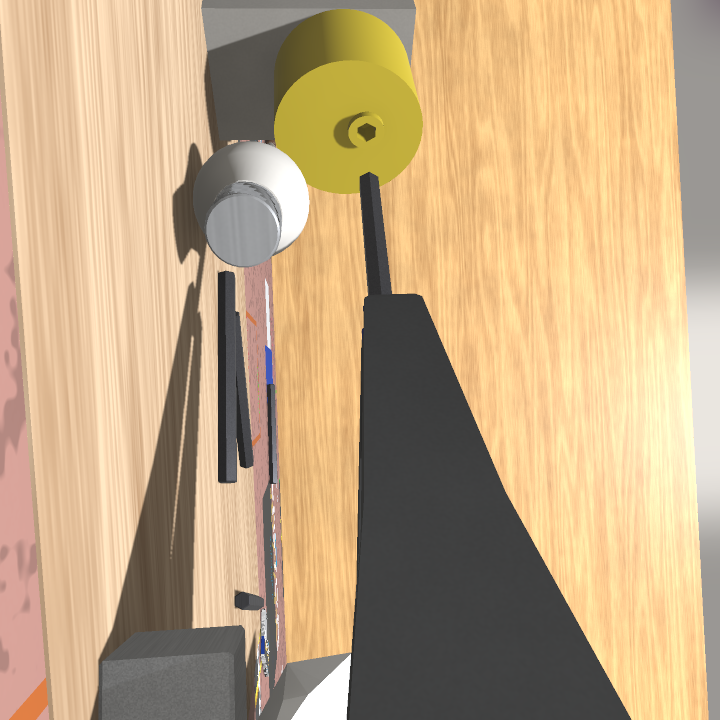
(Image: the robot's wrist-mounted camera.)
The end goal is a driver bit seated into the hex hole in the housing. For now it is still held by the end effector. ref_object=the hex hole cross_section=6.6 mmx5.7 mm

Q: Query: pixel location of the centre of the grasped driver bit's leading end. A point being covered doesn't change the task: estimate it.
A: [368, 180]

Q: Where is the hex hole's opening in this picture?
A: [366, 132]

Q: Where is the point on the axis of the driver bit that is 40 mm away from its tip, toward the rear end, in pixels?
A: [376, 265]

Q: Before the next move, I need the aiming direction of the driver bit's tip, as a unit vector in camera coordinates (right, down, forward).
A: [-0.04, -0.71, 0.70]

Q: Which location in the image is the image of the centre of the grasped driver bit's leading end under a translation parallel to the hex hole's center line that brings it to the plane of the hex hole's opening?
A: [362, 140]

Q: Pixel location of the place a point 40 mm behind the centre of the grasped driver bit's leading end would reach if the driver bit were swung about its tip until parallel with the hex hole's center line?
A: [382, 276]

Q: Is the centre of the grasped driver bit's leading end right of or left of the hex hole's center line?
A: left

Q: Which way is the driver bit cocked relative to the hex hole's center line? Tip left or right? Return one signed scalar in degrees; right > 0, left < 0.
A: +1

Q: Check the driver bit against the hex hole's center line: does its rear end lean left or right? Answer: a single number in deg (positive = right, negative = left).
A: -1

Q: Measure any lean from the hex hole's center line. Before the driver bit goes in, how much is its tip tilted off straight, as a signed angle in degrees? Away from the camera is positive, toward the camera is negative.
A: +6°

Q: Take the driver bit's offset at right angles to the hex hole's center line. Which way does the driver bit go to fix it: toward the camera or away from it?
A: Toward the camera, 2.5 mm.

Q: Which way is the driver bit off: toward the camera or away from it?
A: Away from the camera, 2.5 mm.
